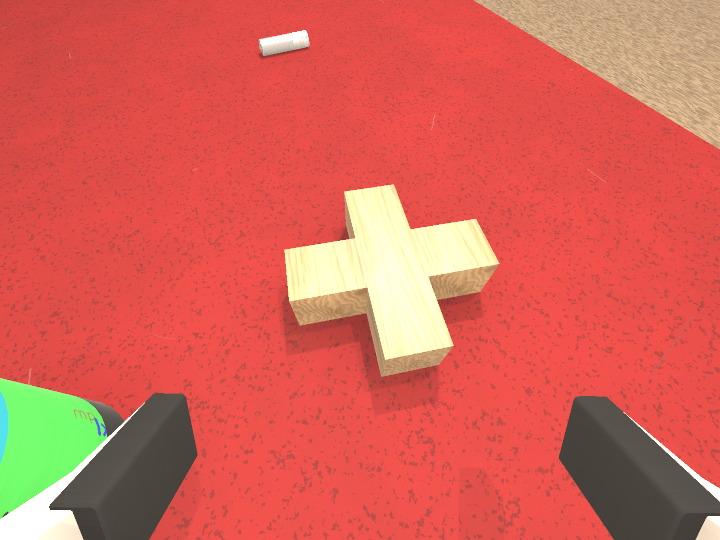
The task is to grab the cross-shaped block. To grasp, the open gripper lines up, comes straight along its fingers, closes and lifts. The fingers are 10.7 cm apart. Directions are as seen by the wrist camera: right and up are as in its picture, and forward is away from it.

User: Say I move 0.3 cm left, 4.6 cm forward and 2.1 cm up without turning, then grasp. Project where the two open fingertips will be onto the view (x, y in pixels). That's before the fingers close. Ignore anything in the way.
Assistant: (242, 325) and (488, 326)

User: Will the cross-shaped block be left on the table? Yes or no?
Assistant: No

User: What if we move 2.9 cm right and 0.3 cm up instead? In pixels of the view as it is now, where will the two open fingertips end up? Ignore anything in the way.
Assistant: (294, 416) and (666, 419)

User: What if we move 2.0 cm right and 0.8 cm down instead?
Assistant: (261, 454) and (633, 457)
